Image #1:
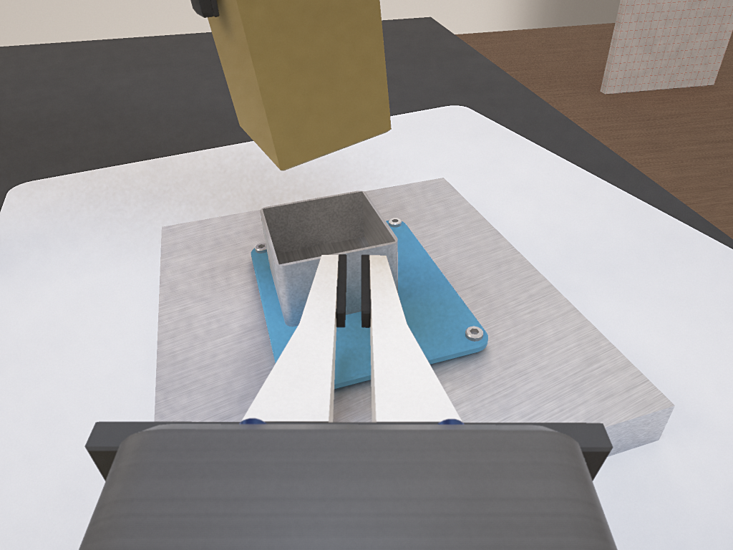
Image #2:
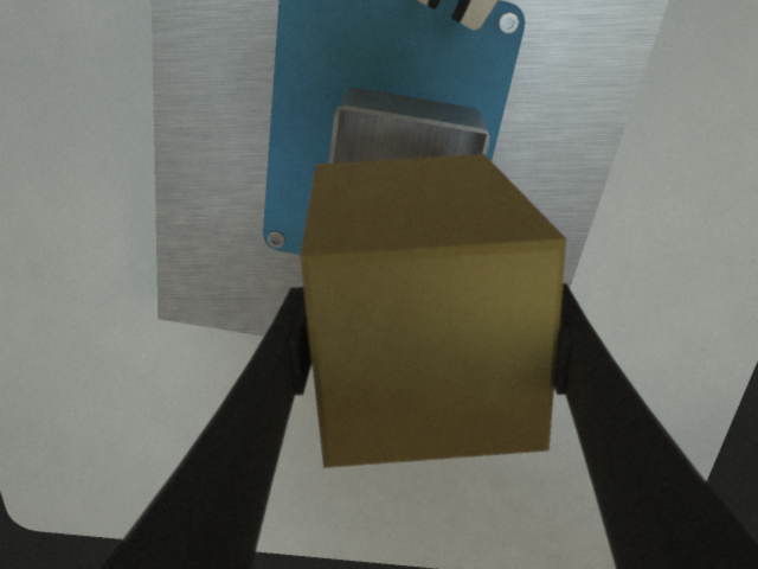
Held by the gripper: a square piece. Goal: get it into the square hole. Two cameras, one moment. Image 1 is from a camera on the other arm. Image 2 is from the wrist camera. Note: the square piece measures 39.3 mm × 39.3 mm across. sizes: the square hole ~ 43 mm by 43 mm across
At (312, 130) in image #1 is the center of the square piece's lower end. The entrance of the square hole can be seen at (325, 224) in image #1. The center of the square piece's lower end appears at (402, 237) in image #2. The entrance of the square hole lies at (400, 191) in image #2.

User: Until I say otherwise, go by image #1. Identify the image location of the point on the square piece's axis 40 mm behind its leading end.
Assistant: (287, 3)
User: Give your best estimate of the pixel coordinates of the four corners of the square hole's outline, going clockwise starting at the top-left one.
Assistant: (262, 208), (362, 191), (395, 241), (278, 264)
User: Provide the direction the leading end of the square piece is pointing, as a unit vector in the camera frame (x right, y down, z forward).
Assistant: [0.12, 0.74, 0.66]
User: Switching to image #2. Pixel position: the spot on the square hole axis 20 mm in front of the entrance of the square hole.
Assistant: (398, 216)
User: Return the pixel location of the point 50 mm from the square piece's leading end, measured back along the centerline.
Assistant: (428, 335)
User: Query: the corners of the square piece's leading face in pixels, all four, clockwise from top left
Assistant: (321, 167), (478, 158), (475, 299), (334, 308)
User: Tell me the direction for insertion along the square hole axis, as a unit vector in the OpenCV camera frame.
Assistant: [0.06, -0.47, 0.88]
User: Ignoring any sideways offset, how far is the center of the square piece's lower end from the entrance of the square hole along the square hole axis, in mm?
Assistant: 38 mm
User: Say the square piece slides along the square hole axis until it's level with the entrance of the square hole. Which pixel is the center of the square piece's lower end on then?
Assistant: (406, 186)
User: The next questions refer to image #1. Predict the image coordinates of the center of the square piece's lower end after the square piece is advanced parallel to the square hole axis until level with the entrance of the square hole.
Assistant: (322, 227)
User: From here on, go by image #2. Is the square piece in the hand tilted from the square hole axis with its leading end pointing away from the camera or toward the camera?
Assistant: Away
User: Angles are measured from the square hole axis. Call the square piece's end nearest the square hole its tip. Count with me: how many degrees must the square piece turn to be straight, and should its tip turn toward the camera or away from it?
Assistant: 4.0 degrees, toward the camera.
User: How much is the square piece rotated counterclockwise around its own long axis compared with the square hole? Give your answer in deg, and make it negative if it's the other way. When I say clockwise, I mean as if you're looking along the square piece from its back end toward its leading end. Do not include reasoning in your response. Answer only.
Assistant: 11.6
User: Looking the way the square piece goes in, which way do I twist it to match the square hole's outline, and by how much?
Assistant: Clockwise, 11.6°
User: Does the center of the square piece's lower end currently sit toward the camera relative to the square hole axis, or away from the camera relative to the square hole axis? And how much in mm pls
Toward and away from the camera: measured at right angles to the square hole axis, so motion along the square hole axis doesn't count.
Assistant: Toward, 2 mm
